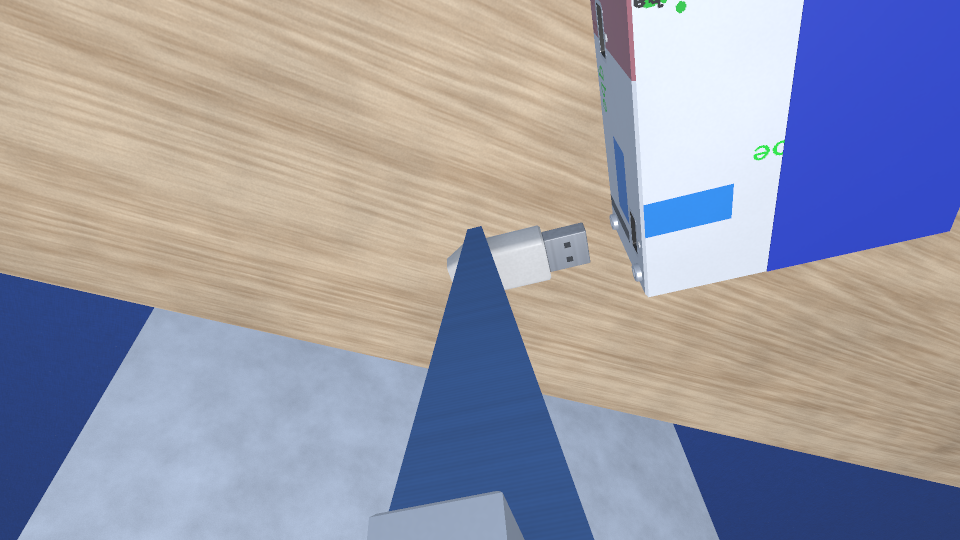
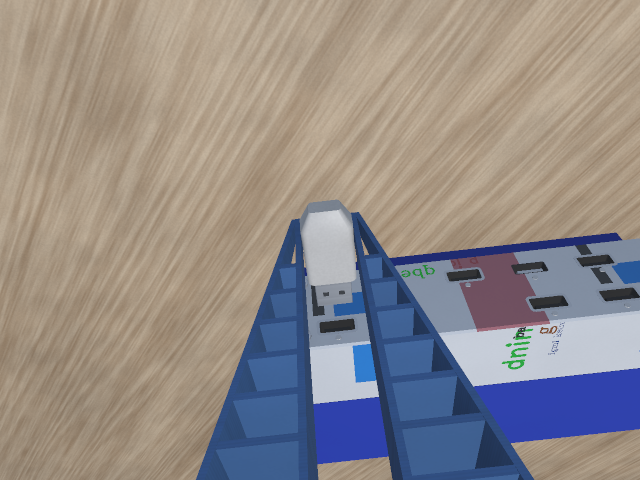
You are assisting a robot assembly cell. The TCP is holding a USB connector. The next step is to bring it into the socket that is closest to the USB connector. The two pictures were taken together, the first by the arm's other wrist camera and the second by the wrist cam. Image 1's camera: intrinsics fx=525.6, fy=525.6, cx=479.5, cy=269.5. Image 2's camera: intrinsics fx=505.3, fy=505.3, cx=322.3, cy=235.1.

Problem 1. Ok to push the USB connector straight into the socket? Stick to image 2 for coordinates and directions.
Yes. It's lined up and straight, so guide it straight in.

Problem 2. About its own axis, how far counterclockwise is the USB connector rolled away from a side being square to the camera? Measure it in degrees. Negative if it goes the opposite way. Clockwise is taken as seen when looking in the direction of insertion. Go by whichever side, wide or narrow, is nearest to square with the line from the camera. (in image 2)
0
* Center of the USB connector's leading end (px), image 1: [586, 242]
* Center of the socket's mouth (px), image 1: [633, 232]
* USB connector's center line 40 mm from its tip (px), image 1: [452, 274]
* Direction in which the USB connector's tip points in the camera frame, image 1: [0.97, -0.23, -0.11]
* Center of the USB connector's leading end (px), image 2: [334, 300]
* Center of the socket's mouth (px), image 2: [337, 325]
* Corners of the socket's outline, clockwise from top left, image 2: [319, 322], [353, 318], [355, 329], [320, 333]
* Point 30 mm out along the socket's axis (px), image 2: [330, 265]
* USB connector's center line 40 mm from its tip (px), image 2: [324, 207]
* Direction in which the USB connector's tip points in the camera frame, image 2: [0.09, 0.76, 0.64]
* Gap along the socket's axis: 13.4 mm
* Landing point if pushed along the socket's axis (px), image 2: [337, 325]
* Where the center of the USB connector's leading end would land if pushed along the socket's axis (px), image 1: [633, 231]

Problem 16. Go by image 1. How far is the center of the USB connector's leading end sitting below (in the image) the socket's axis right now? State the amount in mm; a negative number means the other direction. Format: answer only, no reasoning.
-0.3

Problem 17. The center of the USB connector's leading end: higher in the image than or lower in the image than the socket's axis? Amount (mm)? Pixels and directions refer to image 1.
Higher, 0.3 mm
